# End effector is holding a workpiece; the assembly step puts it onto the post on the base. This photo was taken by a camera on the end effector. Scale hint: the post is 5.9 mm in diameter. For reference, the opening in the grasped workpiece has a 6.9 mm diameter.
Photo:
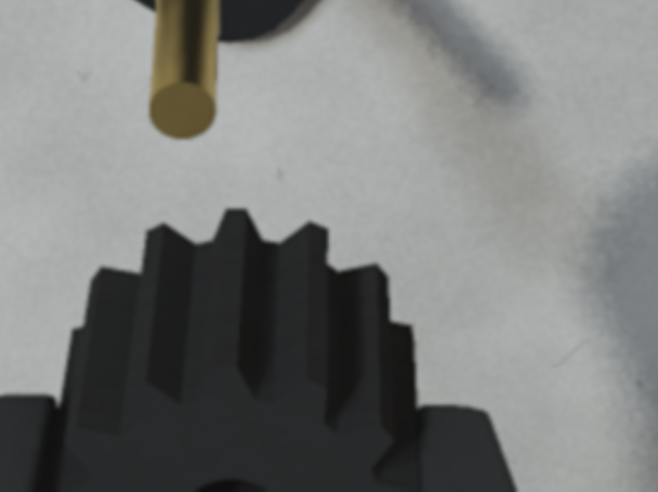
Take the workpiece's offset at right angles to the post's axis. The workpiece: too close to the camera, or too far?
Too close

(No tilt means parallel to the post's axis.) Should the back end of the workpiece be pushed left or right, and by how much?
Right, 2°

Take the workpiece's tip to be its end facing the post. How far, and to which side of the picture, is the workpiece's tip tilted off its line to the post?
2° to the right

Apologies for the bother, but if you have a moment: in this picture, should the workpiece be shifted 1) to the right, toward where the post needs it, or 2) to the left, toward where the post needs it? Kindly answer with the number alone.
2

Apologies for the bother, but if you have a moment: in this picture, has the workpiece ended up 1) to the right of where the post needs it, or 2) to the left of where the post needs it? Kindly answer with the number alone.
1
